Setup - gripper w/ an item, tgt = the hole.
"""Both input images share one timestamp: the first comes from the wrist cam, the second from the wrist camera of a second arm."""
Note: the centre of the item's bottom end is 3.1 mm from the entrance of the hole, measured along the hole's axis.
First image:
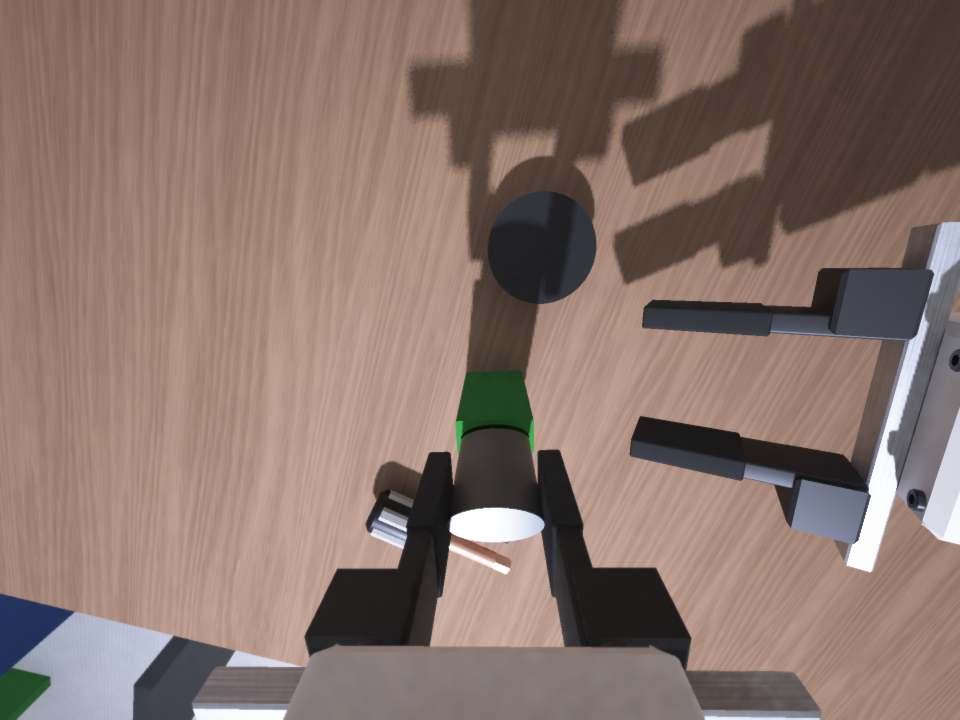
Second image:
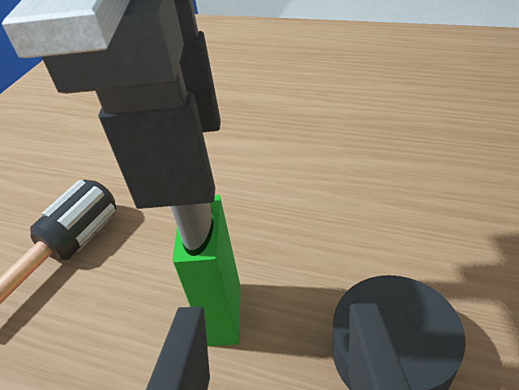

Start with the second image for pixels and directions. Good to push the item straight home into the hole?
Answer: Yes. It's lined up and straight, so push it straight in.
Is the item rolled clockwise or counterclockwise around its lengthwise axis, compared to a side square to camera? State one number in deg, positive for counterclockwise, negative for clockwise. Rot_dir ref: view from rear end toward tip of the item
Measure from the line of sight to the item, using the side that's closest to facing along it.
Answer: -16.5
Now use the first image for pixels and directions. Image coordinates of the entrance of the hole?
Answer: (495, 437)
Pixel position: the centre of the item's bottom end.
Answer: (495, 441)
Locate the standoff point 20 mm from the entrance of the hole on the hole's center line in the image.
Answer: (495, 466)
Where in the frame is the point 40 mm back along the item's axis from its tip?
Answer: (495, 512)
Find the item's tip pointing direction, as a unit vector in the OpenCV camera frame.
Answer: [0.04, -0.29, 0.96]
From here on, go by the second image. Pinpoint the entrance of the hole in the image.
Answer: (197, 226)
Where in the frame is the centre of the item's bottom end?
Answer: (196, 220)
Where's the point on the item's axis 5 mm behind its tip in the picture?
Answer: (193, 210)
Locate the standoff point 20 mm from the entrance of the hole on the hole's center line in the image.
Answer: (185, 185)
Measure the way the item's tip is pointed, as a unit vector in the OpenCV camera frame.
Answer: [0.10, 0.71, 0.69]
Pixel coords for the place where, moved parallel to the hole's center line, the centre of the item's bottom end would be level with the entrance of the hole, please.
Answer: (197, 226)
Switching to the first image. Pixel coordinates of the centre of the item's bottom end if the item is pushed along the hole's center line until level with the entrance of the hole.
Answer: (495, 437)
